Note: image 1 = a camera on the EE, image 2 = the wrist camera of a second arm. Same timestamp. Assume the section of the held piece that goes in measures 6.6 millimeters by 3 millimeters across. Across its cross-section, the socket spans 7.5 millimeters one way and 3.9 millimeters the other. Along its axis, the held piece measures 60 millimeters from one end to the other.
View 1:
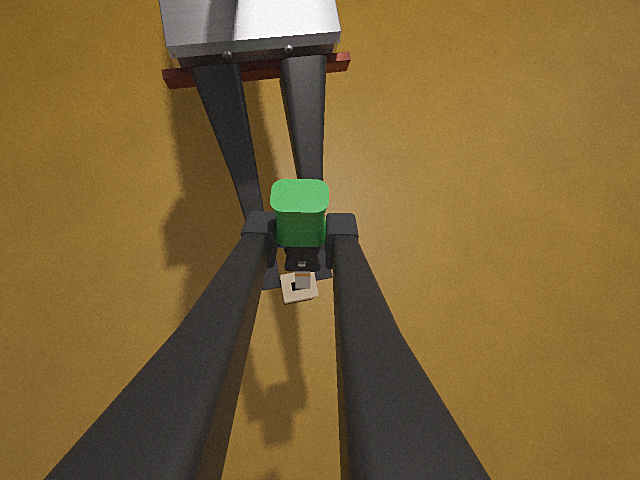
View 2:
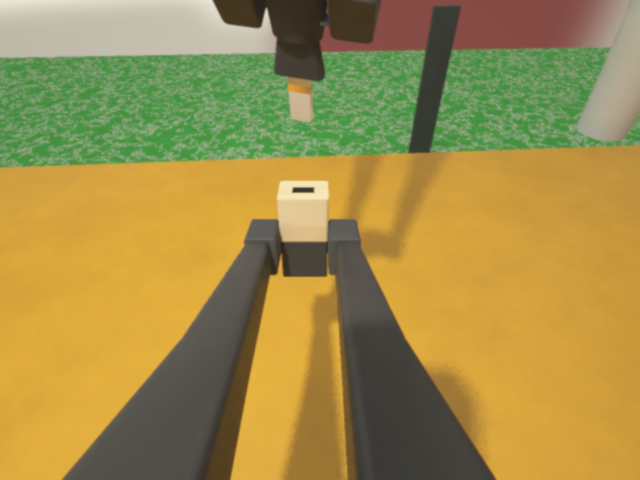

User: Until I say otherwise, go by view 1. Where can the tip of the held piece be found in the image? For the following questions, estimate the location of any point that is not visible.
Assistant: (303, 285)
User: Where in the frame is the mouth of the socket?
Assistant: (299, 285)
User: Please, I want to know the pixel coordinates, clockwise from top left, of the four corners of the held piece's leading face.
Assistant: (296, 282), (310, 283), (310, 289), (295, 288)
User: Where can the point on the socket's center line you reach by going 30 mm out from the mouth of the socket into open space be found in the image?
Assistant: (302, 279)
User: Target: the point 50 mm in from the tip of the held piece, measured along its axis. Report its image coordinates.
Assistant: (300, 214)
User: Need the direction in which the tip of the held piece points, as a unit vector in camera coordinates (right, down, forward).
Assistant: [-0.02, 0.59, 0.81]
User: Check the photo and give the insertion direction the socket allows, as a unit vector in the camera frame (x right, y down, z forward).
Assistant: [-0.11, 0.21, 0.97]
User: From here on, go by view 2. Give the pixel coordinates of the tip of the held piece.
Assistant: (302, 117)
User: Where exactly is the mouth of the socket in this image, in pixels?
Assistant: (303, 190)
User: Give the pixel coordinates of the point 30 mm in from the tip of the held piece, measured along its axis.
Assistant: (297, 26)
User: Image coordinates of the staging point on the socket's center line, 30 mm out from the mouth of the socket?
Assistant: (301, 104)
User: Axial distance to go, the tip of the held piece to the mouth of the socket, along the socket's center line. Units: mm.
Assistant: 25 mm
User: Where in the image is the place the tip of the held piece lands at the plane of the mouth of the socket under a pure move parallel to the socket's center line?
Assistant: (303, 186)
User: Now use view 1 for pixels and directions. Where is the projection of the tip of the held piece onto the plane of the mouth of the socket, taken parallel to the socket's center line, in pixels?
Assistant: (300, 290)
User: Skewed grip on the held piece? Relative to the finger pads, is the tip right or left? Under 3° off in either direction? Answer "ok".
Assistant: ok
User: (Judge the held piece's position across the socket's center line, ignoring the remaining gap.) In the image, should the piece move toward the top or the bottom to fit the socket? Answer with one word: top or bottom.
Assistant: top
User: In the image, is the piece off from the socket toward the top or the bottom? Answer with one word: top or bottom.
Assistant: bottom
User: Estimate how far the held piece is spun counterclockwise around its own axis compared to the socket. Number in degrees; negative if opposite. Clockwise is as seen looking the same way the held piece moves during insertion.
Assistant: -13
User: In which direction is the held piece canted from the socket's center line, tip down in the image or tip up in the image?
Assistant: Down
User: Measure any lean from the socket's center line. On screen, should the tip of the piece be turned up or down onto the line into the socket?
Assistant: up
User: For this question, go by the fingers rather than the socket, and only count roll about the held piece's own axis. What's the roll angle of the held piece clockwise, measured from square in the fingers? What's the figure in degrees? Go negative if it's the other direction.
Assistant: 0
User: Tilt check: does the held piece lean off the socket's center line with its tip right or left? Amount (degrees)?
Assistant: Right, 5°
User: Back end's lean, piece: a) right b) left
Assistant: b
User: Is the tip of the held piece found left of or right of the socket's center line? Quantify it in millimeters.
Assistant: 0 mm
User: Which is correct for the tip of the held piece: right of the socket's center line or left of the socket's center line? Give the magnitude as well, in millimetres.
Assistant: 0 mm
